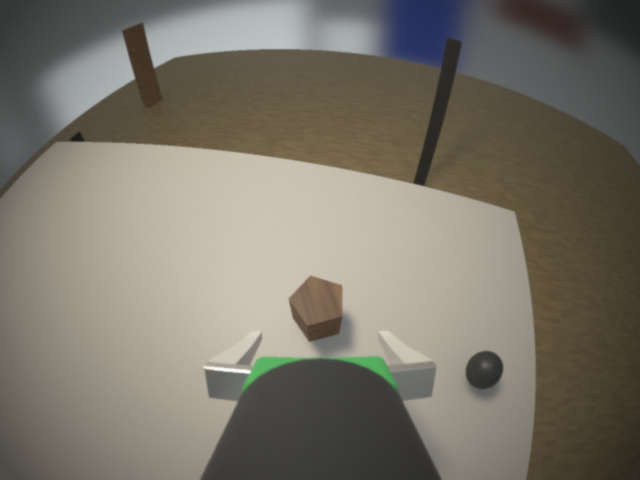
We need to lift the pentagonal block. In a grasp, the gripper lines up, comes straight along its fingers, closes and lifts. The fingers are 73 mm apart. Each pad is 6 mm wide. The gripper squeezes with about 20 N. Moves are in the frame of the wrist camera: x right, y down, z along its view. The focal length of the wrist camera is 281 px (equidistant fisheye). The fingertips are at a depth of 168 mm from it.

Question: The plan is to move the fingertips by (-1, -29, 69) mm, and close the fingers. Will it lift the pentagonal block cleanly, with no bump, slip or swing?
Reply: No.

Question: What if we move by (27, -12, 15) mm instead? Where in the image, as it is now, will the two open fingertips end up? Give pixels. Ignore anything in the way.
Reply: (306, 311) and (412, 308)

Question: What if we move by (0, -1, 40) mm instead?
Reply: (272, 317) and (367, 316)

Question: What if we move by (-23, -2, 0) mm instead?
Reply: (226, 330) and (341, 333)

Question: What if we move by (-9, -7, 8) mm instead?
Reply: (250, 321) and (362, 321)

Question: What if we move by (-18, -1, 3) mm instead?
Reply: (236, 330) and (349, 332)

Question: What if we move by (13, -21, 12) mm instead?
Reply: (283, 299) and (394, 298)

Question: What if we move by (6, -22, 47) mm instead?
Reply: (280, 288) and (374, 288)

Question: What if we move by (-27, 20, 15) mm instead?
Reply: (231, 352) and (334, 355)
